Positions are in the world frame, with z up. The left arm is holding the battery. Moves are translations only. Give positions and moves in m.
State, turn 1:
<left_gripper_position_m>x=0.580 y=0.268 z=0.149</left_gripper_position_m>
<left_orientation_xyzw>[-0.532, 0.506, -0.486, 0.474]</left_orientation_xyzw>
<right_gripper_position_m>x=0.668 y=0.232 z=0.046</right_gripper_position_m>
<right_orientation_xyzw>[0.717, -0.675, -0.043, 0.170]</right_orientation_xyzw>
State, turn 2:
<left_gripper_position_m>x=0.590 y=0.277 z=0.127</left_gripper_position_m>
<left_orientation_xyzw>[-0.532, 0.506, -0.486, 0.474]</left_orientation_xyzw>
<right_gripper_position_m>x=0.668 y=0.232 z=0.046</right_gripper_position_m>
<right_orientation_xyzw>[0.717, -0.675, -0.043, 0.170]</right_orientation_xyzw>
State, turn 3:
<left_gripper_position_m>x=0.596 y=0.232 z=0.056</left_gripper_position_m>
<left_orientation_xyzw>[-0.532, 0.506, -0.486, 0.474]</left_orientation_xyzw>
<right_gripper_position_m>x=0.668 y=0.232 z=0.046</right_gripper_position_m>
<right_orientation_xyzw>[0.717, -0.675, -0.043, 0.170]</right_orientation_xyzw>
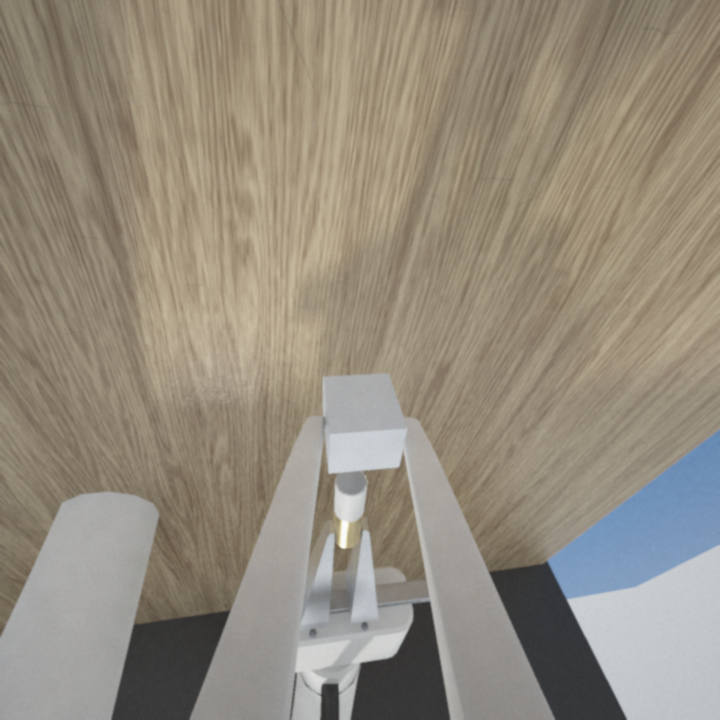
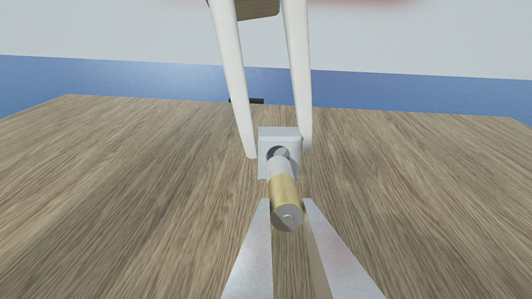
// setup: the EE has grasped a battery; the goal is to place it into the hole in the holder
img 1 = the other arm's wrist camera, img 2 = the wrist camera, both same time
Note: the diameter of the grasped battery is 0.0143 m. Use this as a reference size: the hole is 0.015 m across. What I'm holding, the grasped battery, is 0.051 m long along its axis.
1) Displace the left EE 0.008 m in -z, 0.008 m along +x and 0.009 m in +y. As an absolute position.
x=0.604 y=0.241 z=0.048
